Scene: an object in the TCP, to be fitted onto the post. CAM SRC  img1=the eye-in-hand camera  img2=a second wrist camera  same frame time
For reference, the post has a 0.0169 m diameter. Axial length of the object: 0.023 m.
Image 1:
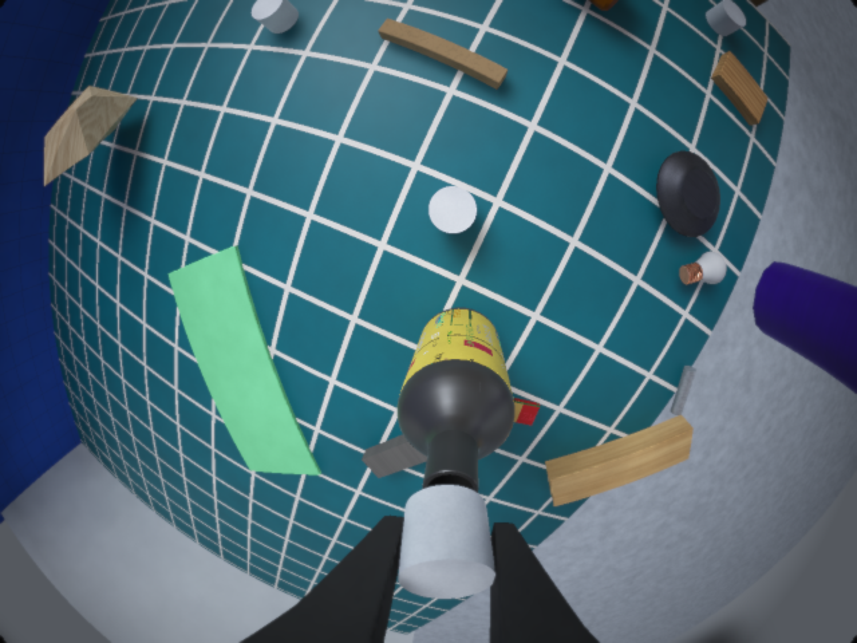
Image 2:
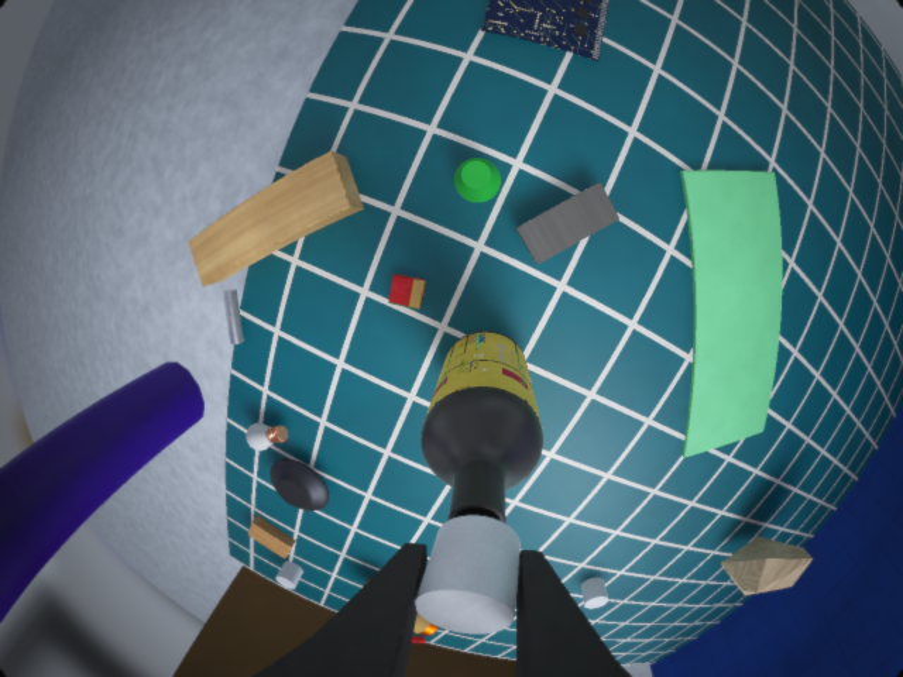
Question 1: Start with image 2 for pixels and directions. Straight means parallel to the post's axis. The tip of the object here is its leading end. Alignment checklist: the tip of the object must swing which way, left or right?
left

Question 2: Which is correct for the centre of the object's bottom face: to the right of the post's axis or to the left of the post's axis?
Right

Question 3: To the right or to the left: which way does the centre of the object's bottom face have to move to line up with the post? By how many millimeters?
1 mm left

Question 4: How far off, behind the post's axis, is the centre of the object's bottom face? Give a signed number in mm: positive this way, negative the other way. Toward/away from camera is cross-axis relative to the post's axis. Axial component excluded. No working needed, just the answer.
0
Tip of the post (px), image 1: [450, 490]
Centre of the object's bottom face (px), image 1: [445, 510]
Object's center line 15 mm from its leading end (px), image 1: [446, 553]
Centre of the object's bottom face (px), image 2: [478, 542]
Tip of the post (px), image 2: [476, 523]
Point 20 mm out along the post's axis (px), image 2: [472, 578]
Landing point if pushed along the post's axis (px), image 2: [479, 522]
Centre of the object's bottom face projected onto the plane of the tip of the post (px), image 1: [447, 491]
